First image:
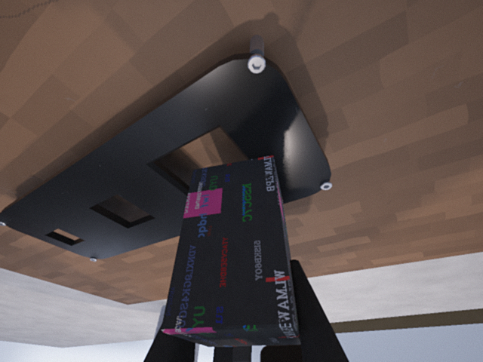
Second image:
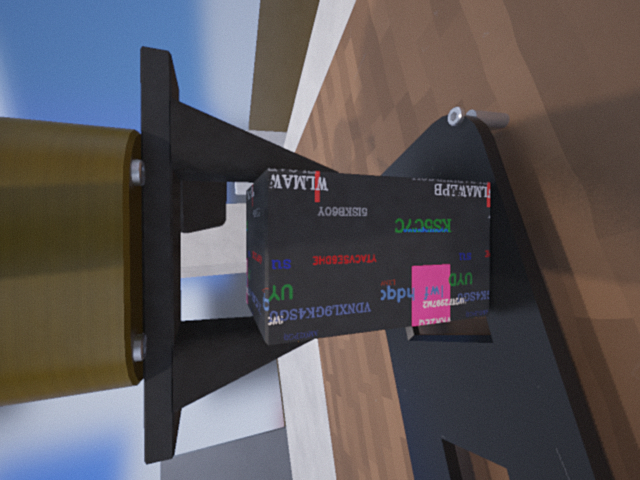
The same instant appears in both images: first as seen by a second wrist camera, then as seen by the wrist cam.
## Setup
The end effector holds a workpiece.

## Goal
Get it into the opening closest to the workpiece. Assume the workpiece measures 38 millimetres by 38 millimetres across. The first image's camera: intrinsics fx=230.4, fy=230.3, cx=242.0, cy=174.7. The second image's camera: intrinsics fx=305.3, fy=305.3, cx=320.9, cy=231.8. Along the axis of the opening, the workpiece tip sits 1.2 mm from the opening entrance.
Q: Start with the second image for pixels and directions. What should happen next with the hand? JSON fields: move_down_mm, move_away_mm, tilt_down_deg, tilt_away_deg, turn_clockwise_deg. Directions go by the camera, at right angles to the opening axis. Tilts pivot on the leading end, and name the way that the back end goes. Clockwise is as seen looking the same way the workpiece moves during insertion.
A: {"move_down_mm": 11.4, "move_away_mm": 12.6, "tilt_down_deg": 2, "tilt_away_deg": 1, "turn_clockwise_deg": -19}
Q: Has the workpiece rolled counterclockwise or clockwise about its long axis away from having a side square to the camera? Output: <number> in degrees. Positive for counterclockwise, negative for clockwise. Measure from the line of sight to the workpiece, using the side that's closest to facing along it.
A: -4
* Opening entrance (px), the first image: (210, 175)
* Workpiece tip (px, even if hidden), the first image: (241, 187)
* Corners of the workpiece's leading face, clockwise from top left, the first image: (194, 169), (271, 155), (281, 202), (219, 211)
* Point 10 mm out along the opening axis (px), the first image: (208, 191)
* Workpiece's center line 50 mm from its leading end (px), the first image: (241, 291)
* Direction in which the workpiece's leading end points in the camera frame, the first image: [0.00, -0.74, 0.67]
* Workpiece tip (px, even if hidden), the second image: (443, 245)
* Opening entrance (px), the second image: (427, 279)
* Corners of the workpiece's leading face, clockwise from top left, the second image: (410, 197), (489, 185), (488, 313), (410, 289)
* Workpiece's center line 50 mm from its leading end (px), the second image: (304, 249)
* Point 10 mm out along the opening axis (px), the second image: (405, 282)
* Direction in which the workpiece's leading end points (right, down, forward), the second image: [0.94, -0.01, 0.34]
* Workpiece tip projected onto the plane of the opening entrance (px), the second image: (446, 245)
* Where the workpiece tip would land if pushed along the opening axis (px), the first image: (242, 185)
